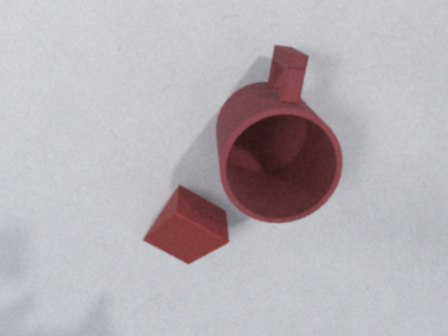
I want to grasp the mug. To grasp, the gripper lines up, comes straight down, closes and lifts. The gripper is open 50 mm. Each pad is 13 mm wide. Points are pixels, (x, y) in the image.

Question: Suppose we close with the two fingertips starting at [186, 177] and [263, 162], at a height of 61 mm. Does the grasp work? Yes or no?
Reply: Yes
